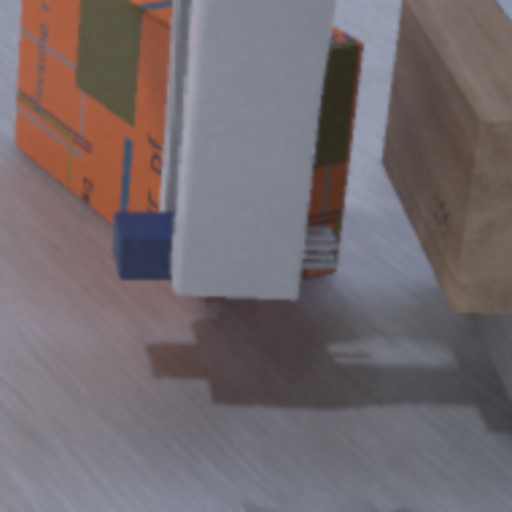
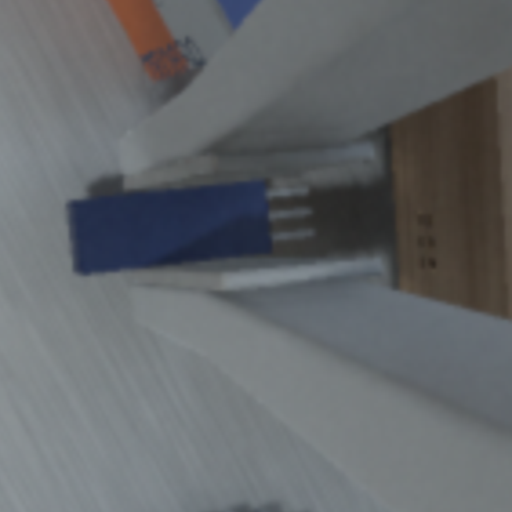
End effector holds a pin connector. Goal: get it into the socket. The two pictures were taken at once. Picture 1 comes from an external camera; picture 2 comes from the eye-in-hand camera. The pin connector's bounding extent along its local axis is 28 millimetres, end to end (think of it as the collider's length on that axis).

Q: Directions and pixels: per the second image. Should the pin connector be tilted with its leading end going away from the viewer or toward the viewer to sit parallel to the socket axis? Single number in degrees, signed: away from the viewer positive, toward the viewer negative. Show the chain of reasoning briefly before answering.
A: If it were straight, the pin connector would be seen about 69° from end-on
It's seen about 71° from end-on
Its back end leans 71 - 69 = 2° away from the viewer, so its leading end points toward the viewer
Answer: 2

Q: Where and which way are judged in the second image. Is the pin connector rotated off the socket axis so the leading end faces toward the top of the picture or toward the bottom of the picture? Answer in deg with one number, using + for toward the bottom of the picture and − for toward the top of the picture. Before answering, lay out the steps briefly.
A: Leading end at (306, 211)
20 mm back along its center line: (143, 230)
If it were straight, that would be at (143, 225)
The difference has a component of 4.9 px toward the bottom of the picture
At about 8.65 px/mm, that's 4.9 / 8.65 = 0.6 mm
Its back end leans asin(0.6 / 20) = 2° that way, so its leading end points toward the top of the picture
Answer: -2

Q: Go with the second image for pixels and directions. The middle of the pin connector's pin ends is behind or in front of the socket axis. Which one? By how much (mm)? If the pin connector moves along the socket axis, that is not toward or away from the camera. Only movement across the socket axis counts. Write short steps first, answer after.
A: The second image: leading end at (306, 211), socket at (425, 241)
The first image: leading end at (334, 246), socket at (440, 216)
Let g be the gap along the axis, d the offset away from the second image's camera, and s the offset downward in the second image
s ≈ -4.7 mm
In the second image it looks 13.5 mm out along the axis: 0.9 g + 0.44 d + 0.01 s = 13.5
In the first image it looks 4.5 mm across the axis (down is positive): 0.93 d + 0.38 s = 4.5
Solving: g = 11.7 mm, d = 6.8 mm
Answer: Behind, 6.8 mm
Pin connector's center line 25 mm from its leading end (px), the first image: (141, 245)
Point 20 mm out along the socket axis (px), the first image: (280, 210)
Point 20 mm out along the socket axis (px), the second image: (262, 256)
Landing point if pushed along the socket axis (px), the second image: (397, 204)
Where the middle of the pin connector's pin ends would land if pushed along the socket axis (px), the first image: (425, 250)

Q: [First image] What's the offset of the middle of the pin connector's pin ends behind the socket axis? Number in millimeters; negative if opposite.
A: 7.0

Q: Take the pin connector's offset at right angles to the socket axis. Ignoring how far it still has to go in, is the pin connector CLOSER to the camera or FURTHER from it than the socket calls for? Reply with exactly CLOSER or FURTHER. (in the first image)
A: FURTHER
